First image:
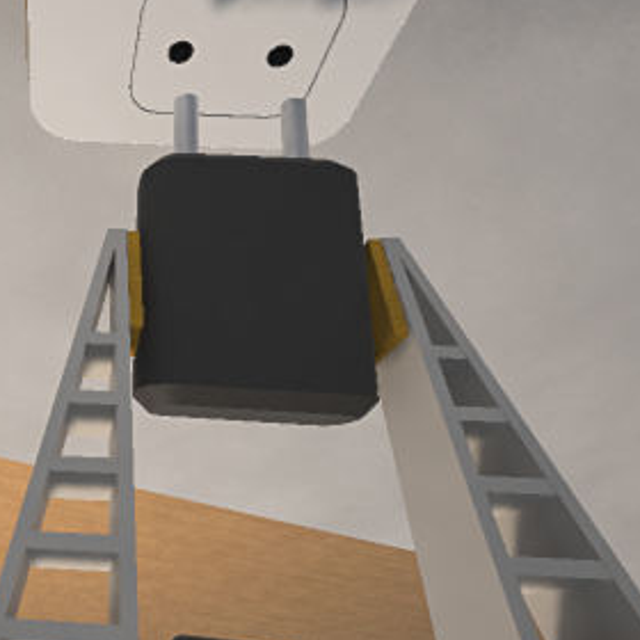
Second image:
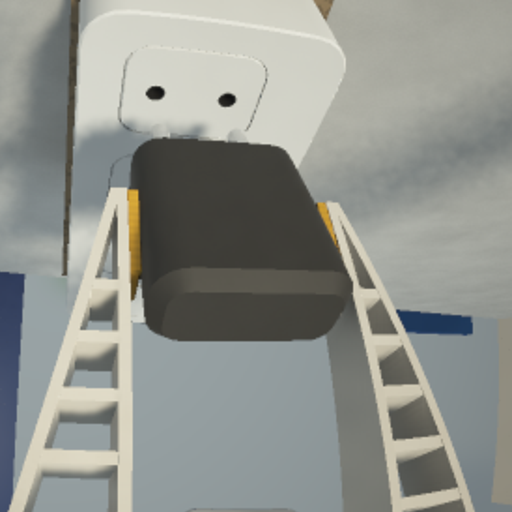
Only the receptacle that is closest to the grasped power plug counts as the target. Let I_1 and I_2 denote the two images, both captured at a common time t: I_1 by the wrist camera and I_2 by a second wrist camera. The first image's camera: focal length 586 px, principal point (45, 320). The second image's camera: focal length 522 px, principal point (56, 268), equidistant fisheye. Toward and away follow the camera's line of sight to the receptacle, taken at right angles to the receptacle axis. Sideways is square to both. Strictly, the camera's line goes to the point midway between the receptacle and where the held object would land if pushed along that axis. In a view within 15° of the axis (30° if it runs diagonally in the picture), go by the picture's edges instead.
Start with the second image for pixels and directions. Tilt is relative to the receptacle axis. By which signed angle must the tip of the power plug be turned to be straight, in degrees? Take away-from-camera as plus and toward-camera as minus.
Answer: -13°
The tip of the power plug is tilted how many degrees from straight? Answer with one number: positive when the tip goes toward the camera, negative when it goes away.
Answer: -13°
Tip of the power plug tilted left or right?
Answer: Left
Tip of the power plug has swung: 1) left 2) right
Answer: 1
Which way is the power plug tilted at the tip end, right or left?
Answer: Left
